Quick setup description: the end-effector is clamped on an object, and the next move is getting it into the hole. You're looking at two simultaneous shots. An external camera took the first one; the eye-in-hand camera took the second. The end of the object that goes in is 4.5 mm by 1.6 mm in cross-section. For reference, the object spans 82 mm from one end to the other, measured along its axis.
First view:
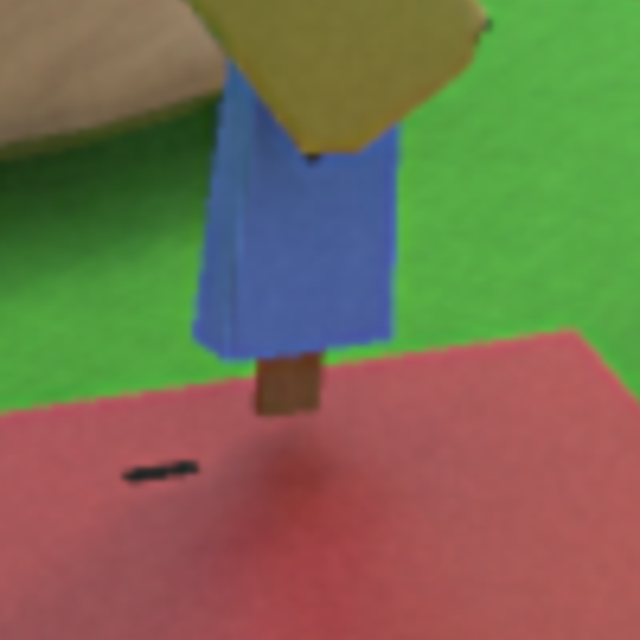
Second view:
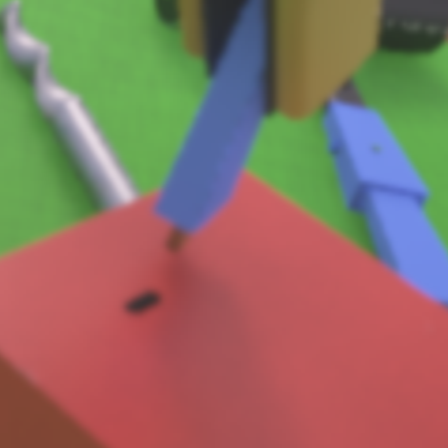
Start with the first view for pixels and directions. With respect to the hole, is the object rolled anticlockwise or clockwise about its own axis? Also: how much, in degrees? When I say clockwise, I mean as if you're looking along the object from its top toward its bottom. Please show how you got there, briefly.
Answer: Across its bottom, its midline runs from (254, 414) to (317, 406)
Matched to the hole, that would run from (251, 411) to (321, 409)
So it's rolled about 15° anticlockwise
Final answer: 15° anticlockwise
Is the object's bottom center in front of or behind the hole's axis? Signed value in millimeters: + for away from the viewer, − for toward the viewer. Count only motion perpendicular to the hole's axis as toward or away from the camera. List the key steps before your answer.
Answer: The first view: bottom at (286, 410), hole at (161, 471)
The second view: bottom at (176, 243), hole at (143, 302)
Let g be the gap along the axis, d the offset away from the first view's camera, and s the offset to the right in the first view
s ≈ 7.8 mm
In the first view it looks 3.3 mm out along the axis: 0.91 g + 0.42 d - 0.01 s = 3.3
In the second view it looks 1.1 mm across the axis (right is positive): -0.75 d + 0.66 s = 1.1
Solving: g = 1.2 mm, d = 5.4 mm
Final answer: 5.4
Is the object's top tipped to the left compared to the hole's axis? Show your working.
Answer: Bottom at (286, 410)
10 mm back along its center line: (299, 257)
If it were straight, that would be at (279, 259)
The difference has a component of 19.6 px to the right
At about 16.51 px/mm, that's 19.6 / 16.51 = 1.2 mm
Its top leans asin(1.2 / 10) = 7° that way, so its bottom points to the left
Final answer: No
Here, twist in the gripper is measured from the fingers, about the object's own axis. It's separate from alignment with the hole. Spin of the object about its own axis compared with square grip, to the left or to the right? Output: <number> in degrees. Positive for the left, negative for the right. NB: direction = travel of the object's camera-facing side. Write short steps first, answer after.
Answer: Across its bottom, its midline runs from (254, 414) to (317, 406)
Square in the fingers, that would run from (251, 411) to (321, 409)
So it's rolled about 15° to the right
Final answer: -15
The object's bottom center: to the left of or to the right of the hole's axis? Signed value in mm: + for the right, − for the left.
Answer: 7.8
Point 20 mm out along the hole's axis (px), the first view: (143, 162)
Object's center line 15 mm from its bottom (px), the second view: (230, 117)
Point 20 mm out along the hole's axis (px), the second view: (208, 127)
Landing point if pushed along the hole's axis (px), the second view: (172, 252)
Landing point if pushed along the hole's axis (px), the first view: (287, 428)
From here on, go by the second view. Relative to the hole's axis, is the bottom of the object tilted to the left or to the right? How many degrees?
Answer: 3° left
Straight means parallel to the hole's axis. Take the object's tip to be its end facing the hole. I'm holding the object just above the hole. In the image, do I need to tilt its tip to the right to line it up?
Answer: Yes
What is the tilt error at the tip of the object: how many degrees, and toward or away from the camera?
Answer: 7° toward the camera
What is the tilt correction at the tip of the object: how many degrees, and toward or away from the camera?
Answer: 7° away from the camera
